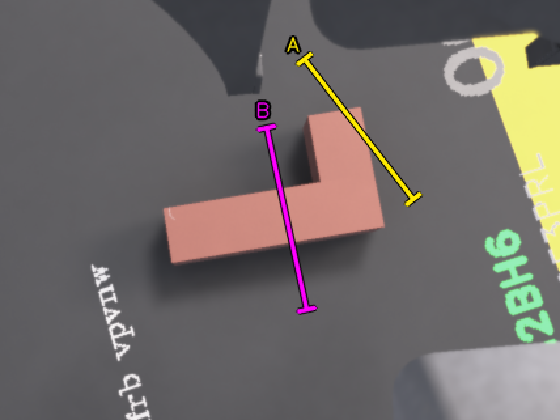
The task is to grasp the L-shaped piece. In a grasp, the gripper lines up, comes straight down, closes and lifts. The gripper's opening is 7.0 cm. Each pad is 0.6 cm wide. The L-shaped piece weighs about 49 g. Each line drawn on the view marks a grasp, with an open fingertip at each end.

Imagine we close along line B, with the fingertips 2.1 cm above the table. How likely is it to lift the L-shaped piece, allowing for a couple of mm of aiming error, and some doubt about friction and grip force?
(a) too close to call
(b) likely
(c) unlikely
b
